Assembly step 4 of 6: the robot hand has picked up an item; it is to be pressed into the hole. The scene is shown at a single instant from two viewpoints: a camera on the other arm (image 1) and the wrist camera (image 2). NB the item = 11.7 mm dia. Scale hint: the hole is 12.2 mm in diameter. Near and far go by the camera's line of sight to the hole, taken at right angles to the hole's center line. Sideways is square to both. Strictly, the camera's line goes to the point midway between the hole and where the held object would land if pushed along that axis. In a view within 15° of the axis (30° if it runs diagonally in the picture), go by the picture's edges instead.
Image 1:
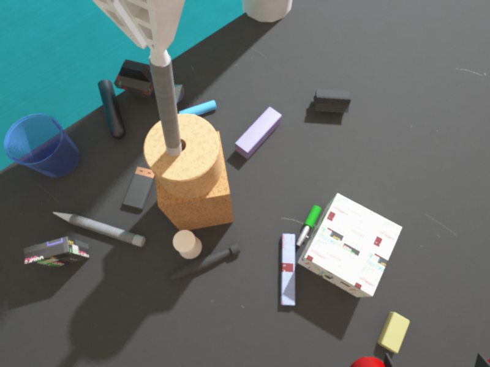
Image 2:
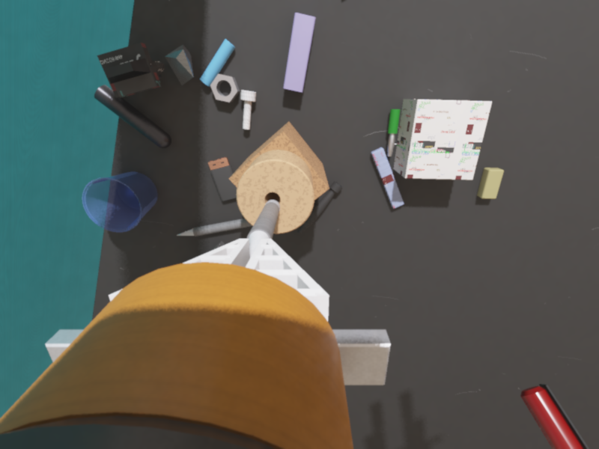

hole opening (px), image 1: [178, 145]
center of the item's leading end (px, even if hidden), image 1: [174, 150]
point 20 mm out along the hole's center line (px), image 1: [173, 133]
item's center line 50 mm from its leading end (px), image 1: [167, 108]
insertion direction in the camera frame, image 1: [0.00, 0.34, 0.94]
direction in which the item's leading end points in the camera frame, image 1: [-0.10, 0.45, 0.89]
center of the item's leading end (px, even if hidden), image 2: [272, 207]
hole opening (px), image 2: [272, 199]
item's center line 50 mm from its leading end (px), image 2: [266, 221]
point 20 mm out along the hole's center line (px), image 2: [269, 208]
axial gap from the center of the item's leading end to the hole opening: 0.9 mm
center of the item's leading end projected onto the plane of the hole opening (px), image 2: [272, 206]
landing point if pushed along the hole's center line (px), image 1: [174, 151]
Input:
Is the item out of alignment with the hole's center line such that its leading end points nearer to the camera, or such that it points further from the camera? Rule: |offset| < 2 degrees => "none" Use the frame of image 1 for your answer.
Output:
nearer
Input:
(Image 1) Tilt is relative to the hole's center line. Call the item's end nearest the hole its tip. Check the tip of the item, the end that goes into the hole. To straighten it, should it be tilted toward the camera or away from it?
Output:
Away from it
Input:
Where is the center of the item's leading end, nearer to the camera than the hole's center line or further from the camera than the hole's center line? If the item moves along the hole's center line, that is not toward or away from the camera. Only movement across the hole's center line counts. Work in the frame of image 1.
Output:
nearer
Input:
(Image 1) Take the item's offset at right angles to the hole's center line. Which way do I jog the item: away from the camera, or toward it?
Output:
away
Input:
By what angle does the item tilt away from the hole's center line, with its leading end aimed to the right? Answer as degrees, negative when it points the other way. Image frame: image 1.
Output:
-8
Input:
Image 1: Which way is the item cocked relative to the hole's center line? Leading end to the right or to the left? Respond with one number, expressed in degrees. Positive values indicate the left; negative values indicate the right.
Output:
+8
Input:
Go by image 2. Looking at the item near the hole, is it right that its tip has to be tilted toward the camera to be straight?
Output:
Yes
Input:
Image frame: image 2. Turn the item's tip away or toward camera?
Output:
toward
